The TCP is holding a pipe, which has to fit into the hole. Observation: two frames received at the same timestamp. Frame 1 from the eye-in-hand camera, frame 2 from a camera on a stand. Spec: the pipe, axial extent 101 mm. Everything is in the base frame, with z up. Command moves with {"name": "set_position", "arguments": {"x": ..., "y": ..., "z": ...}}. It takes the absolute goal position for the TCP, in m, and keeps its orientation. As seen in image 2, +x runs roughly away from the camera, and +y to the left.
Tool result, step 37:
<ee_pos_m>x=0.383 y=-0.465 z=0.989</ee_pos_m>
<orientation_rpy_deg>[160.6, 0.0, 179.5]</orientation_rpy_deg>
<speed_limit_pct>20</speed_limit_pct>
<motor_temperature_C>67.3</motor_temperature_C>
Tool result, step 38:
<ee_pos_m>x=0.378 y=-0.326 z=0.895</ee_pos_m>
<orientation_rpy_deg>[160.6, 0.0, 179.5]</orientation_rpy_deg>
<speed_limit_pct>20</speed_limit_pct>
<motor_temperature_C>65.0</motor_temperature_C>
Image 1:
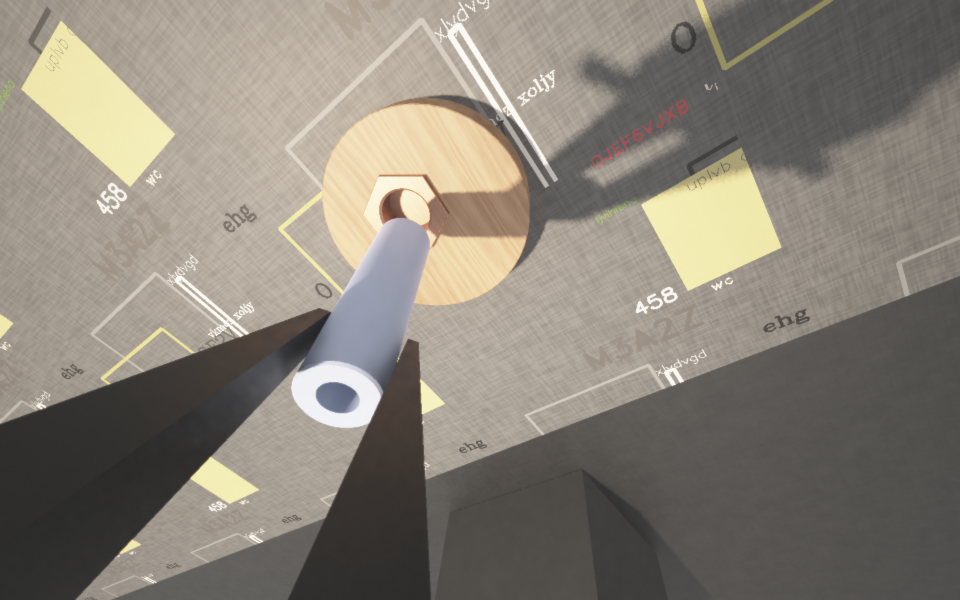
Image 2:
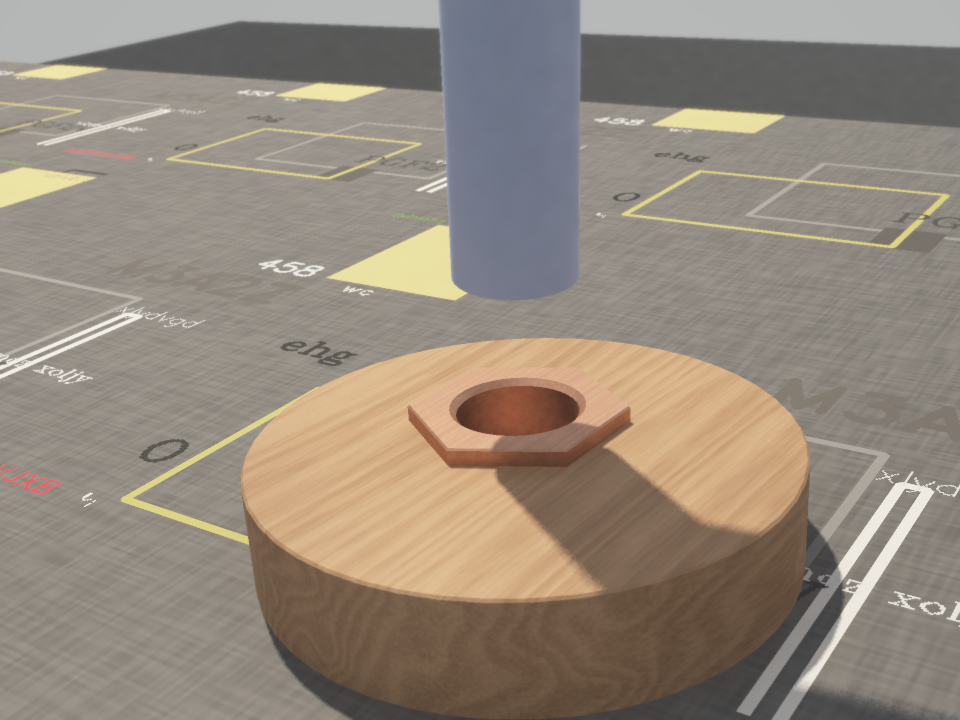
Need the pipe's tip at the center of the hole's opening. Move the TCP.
{"name": "set_position", "arguments": {"x": 0.386, "y": -0.325, "z": 0.863}}
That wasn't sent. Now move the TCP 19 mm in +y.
{"name": "set_position", "arguments": {"x": 0.378, "y": -0.307, "z": 0.895}}
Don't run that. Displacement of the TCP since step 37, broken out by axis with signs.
x=-0.005 y=0.139 z=-0.094
